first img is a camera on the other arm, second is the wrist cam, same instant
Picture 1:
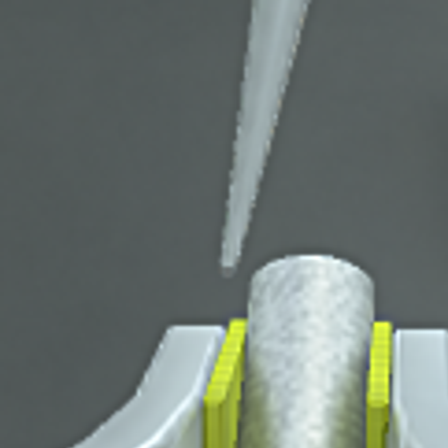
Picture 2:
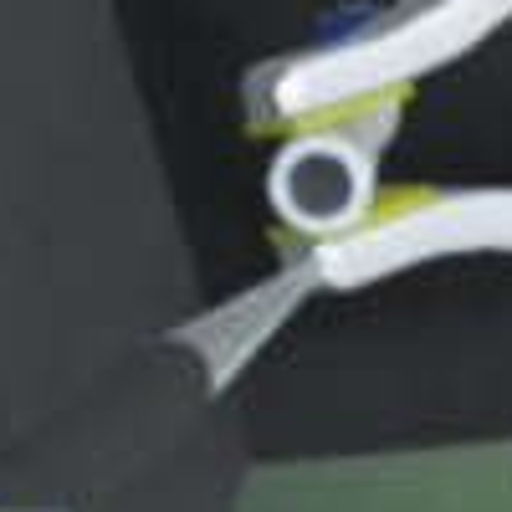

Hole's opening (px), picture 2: (319, 185)
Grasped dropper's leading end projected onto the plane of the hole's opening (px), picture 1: (225, 289)
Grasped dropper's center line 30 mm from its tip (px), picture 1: (267, 68)
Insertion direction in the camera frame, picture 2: [0.19, -0.05, 0.98]
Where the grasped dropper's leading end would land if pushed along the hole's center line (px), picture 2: (323, 258)
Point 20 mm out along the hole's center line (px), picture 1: (323, 111)
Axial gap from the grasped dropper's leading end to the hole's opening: 1.9 mm
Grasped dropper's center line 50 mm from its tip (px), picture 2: (178, 374)
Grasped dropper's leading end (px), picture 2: (322, 262)
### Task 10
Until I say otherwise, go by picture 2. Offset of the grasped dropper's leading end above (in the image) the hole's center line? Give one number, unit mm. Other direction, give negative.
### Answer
-8.9
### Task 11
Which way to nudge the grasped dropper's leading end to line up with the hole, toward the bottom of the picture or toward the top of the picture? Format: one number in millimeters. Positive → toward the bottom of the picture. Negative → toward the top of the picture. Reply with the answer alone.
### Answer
-8.9
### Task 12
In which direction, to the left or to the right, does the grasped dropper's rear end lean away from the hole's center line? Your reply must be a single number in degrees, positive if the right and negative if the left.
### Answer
-13
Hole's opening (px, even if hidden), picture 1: (312, 283)
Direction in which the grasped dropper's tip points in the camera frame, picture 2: [0.40, -0.05, 0.91]
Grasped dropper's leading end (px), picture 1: (227, 271)
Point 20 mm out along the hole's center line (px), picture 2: (310, 219)
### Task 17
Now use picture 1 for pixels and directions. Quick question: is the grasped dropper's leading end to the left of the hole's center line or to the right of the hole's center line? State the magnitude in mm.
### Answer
Left, 8.6 mm
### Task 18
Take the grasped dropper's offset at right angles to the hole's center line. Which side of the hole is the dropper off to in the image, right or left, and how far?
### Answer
Left, 8.6 mm
